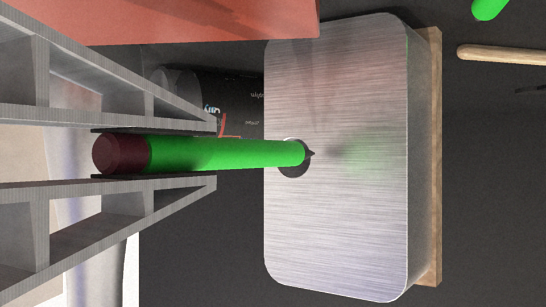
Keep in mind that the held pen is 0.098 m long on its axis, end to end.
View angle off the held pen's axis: 27.5°
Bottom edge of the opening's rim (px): (292, 177)
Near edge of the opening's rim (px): (310, 157)

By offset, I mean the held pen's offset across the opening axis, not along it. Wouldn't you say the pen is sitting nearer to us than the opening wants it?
Yes

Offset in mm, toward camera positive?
12.3 mm
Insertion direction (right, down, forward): [0.54, 0.00, 0.84]
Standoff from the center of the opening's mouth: 4.1 mm
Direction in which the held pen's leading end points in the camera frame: [0.54, 0.00, 0.84]

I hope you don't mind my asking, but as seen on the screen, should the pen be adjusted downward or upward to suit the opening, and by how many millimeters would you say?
Downward, 1.6 mm

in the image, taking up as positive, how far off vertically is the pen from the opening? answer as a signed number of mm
+1.6 mm
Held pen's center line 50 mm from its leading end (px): (237, 153)
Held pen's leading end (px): (314, 153)
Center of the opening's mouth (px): (292, 157)
